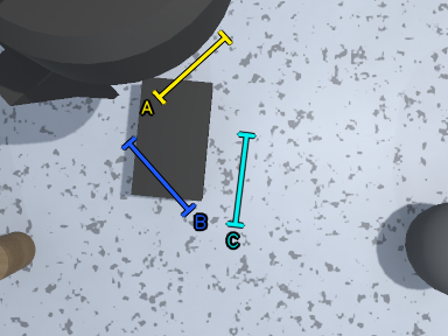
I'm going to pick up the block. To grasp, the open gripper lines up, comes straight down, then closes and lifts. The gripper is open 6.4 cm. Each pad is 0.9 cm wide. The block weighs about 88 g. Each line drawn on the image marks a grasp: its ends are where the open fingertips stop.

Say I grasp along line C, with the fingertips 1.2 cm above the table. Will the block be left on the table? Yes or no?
Yes
